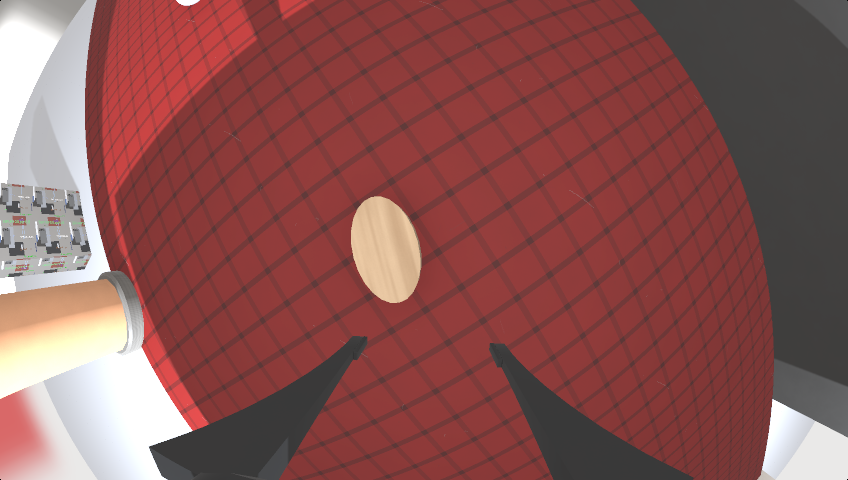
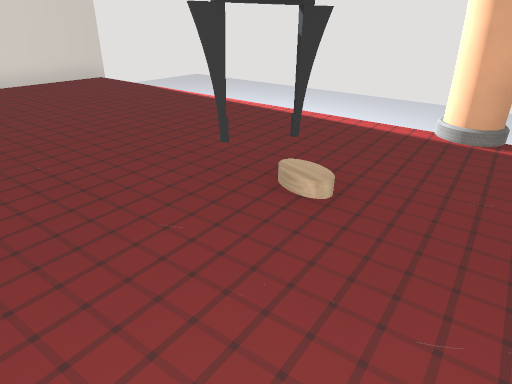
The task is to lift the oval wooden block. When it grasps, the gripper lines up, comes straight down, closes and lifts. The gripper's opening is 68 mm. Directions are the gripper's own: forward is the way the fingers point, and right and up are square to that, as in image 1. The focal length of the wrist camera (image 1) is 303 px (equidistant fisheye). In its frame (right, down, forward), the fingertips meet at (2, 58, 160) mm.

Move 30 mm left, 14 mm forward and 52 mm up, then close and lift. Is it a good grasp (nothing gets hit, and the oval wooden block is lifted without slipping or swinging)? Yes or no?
No
